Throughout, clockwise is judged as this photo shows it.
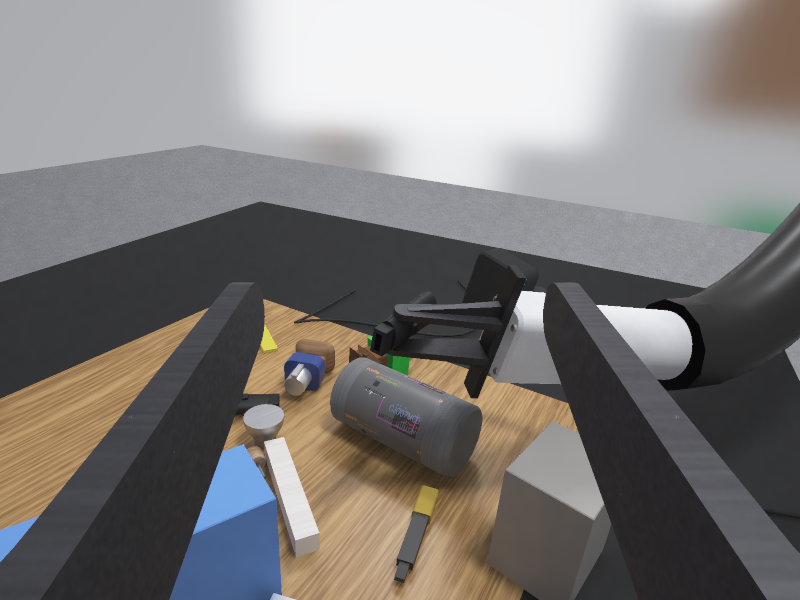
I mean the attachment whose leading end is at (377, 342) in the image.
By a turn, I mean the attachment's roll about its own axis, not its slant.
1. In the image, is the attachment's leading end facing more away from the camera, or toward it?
Toward
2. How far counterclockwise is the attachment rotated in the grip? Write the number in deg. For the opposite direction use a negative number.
4
